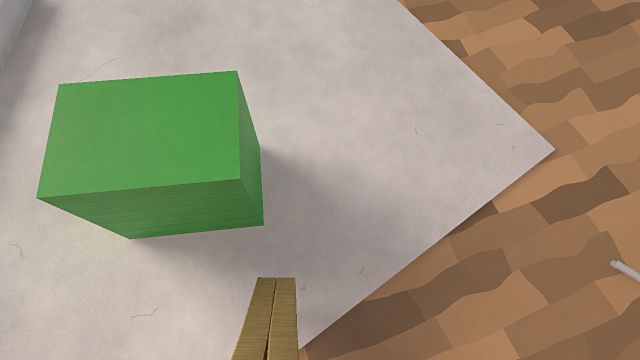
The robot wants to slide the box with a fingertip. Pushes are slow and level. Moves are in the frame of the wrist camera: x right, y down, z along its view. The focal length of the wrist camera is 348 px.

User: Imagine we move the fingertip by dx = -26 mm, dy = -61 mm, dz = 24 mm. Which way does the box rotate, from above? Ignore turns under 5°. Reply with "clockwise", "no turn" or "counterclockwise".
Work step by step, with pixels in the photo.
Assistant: The push goes from [277, 289] to [229, 144].
In the photo, it goes mostly up.
The center of mass is at [176, 165]. Projected to the push's height, it's at [188, 178].
The push's line passes right of the center of mass.
Pushing up, right of the center of mass, turns it counterclockwise.
Answer: counterclockwise

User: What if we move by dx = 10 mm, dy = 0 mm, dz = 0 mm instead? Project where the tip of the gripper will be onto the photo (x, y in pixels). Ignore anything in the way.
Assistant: [302, 289]

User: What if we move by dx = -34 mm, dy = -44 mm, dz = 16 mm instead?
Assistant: [206, 180]

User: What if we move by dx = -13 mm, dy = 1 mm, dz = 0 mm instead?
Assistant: [246, 291]

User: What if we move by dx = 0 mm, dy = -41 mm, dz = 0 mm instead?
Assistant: [277, 188]
